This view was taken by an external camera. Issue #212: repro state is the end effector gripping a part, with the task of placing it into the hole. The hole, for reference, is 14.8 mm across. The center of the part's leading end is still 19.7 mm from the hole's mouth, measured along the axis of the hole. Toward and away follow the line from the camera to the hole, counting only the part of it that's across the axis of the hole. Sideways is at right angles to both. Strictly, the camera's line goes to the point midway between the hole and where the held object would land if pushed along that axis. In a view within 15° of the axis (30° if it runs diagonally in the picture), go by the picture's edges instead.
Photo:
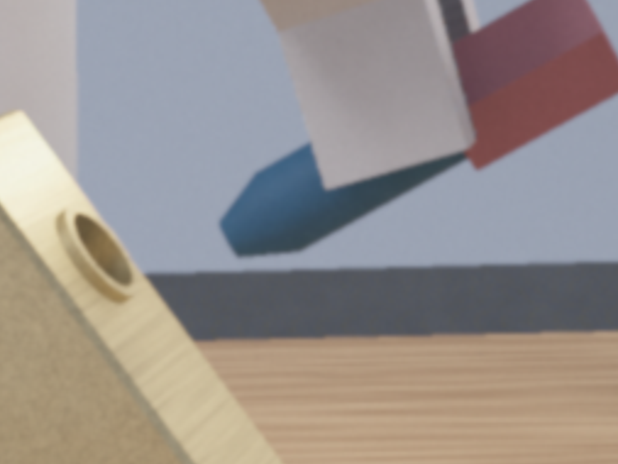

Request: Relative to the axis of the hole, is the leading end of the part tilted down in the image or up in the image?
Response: up
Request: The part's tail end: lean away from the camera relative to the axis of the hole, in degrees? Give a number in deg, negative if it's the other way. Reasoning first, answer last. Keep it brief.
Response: If it were straight, the part would be seen about 73° from end-on
It's seen about 82° from end-on
Its tail end leans 82 - 73 = 9° farther from the camera, so its leading end points closer to the camera
So: 9
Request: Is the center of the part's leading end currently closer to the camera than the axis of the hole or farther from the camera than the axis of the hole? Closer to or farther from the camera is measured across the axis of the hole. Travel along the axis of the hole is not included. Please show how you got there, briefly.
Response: Leading end at (228, 239), hole at (103, 249)
Gap along the axis ≈ 19.7 mm
Pushed straight in, it lands at (131, 312)
Its miss has a component of 15.2 px closer to the camera
Scale that way ≈ 2.07 px/mm
Offset = 15.2 / 2.07 = 7.3 mm
So: closer
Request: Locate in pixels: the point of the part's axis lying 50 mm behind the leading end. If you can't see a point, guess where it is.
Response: (526, 72)
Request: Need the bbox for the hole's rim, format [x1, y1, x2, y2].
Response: [73, 212, 133, 286]
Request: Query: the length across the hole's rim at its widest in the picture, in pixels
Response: 91 px
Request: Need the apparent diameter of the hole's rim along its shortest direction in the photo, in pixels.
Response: 30 px
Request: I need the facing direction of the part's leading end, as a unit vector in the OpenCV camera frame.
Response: [-0.82, 0.45, 0.36]
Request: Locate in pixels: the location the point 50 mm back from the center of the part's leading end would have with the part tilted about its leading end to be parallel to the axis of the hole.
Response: (498, 37)
